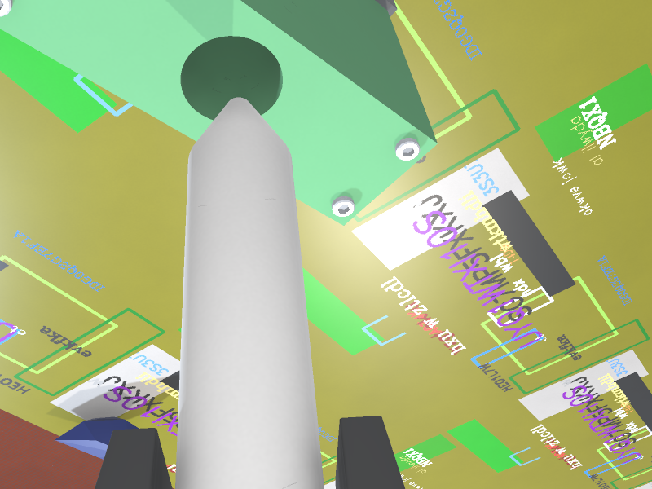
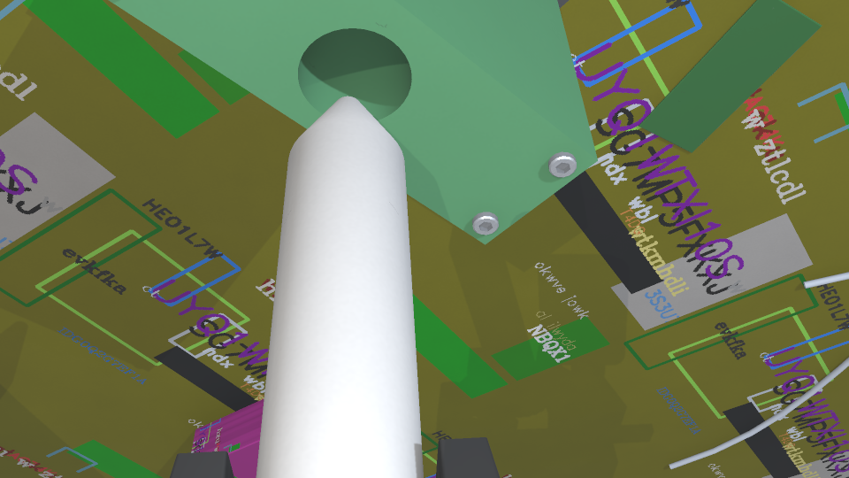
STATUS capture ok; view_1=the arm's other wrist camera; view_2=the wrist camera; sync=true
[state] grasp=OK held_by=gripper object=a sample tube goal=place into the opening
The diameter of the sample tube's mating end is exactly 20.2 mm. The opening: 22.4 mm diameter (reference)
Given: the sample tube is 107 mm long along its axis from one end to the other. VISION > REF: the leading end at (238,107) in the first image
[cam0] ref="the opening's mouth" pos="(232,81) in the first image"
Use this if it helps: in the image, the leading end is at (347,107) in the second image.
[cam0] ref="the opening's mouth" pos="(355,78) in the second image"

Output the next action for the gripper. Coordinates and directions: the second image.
Tilt the sample tube's tail end 3° farther from the camera, pivoting on its leading end. Move the sample tube 0.001 m right. Then push it straight in.
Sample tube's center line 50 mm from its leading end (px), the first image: (244,292)
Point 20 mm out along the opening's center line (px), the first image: (236,137)
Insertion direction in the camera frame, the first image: [-0.13, -0.71, 0.69]
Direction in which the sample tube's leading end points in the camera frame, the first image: [-0.10, -0.74, 0.66]
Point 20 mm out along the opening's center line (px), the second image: (351,142)
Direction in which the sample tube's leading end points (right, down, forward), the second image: [-0.05, -0.68, 0.73]
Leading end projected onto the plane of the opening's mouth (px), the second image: (349,77)
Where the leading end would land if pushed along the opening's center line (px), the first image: (236,81)
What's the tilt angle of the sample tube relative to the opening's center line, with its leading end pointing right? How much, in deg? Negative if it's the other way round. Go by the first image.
2
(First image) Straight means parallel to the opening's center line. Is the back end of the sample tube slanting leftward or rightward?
It slants leftward.
